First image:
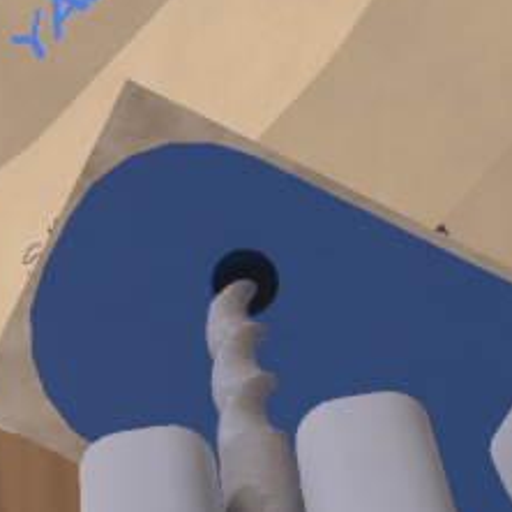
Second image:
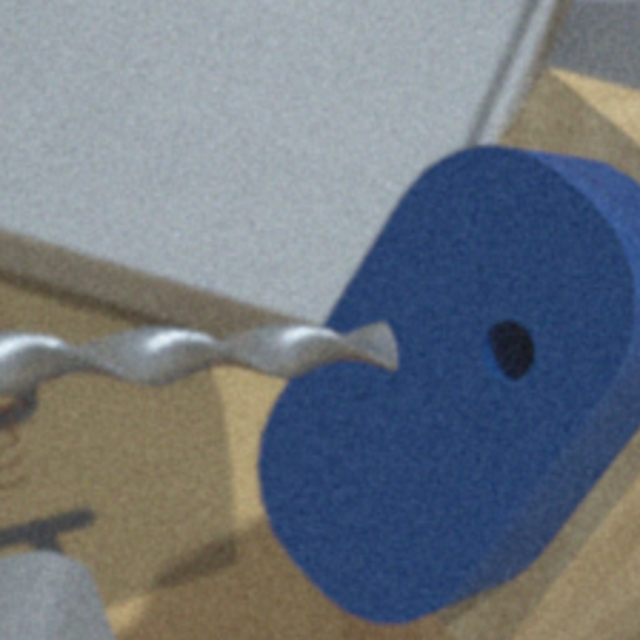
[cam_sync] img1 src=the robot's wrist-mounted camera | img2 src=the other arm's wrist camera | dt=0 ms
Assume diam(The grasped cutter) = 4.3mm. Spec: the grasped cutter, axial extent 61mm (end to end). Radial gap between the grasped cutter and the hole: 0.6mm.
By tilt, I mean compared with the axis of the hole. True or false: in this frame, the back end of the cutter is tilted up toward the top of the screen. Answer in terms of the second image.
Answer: True
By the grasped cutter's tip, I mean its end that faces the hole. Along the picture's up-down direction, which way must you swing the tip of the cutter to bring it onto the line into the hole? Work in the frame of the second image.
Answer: Upward
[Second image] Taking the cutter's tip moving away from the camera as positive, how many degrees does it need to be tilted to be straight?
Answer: 18.9°
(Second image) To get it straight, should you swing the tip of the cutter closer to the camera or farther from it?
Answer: farther
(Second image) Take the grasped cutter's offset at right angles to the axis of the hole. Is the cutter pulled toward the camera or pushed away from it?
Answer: pushed
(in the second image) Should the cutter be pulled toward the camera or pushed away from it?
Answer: pulled
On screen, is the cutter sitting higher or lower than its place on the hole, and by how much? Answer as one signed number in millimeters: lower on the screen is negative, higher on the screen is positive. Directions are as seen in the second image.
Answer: +1.5 mm
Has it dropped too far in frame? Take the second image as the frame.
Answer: No
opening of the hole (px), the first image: (245, 282)
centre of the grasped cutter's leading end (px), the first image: (232, 299)
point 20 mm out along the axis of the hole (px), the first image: (242, 266)
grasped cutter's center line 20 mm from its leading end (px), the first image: (245, 386)
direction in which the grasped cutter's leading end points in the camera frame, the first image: [-0.06, -0.31, 0.95]
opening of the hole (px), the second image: (508, 351)
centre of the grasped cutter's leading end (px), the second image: (388, 347)
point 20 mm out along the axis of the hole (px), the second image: (379, 366)
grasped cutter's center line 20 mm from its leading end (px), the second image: (158, 357)
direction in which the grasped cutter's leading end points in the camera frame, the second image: [0.75, -0.08, 0.65]
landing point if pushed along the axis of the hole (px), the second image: (489, 336)
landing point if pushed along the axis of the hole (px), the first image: (235, 309)
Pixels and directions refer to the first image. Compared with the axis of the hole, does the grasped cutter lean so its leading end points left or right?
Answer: left
